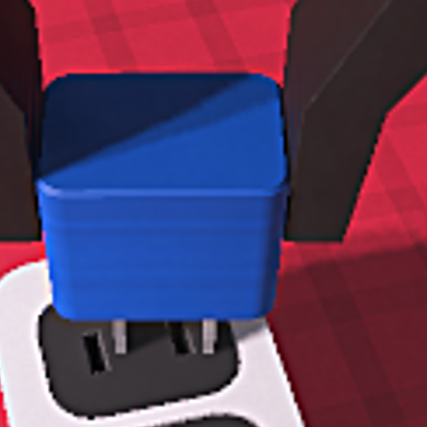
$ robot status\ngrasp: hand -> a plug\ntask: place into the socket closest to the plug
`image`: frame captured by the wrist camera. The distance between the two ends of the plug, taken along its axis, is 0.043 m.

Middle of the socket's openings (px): (137, 342)
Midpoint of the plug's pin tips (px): (164, 336)
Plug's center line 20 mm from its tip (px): (163, 250)
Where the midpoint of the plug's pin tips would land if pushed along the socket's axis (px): (164, 337)
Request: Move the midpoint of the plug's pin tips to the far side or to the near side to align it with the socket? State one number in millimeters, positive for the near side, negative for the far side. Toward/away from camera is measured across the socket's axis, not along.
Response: 1
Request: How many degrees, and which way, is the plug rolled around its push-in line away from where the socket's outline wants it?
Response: 14° clockwise.
